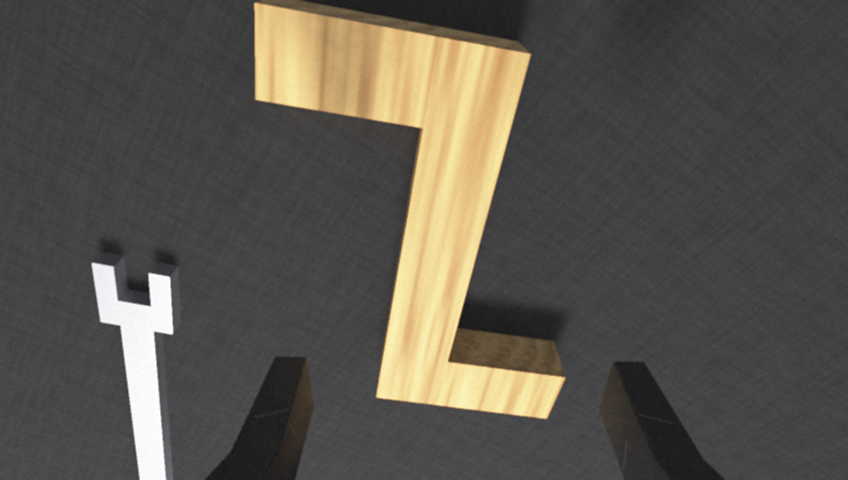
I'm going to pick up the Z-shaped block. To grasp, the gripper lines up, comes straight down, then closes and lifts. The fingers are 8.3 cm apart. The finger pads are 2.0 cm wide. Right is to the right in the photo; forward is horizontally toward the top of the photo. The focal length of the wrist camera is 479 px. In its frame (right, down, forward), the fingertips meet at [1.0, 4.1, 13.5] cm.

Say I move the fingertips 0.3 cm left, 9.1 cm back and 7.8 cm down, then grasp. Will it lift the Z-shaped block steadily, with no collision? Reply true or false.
false

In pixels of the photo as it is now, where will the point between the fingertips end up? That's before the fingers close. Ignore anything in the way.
[437, 390]

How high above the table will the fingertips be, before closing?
0.9 cm

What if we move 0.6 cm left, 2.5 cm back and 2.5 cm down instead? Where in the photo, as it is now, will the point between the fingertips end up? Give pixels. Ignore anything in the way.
[435, 379]

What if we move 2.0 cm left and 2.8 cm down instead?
[393, 319]

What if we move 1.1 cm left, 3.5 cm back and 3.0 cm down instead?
[421, 387]

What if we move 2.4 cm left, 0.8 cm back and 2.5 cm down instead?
[382, 342]

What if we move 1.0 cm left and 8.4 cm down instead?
[425, 234]

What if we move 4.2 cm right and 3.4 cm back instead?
[586, 461]

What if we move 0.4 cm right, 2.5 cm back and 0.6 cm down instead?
[465, 427]
